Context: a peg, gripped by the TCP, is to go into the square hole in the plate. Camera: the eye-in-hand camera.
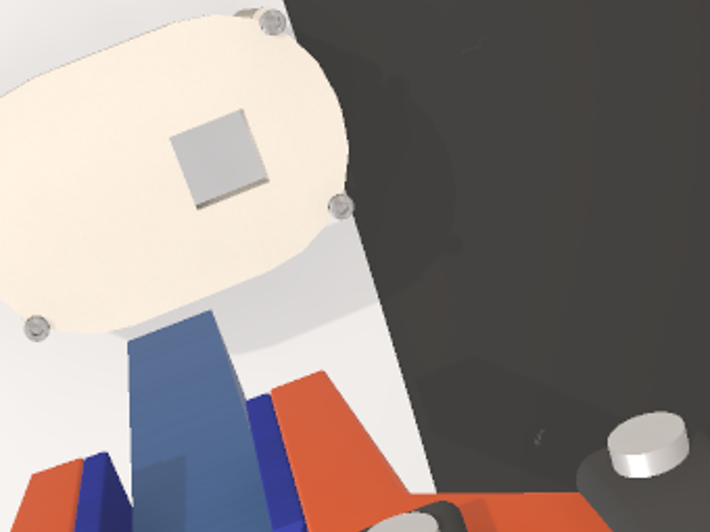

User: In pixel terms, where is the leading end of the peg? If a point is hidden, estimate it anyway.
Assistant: (185, 365)
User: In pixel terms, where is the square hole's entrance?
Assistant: (220, 159)
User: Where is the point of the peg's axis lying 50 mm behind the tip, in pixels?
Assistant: (215, 516)
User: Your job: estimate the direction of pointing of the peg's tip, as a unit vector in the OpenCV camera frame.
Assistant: [-0.04, -0.13, 0.99]
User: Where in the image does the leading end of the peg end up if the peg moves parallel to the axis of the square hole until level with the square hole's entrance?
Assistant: (164, 312)
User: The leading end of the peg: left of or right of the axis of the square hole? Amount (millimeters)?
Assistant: left, 8.7 mm
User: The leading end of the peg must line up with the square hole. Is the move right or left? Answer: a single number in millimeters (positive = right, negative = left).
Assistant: 8.7
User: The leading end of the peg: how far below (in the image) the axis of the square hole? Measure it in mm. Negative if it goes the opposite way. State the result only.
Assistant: 24.5
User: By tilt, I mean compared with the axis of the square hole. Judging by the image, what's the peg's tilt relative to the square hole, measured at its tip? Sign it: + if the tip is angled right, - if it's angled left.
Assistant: 3.1°
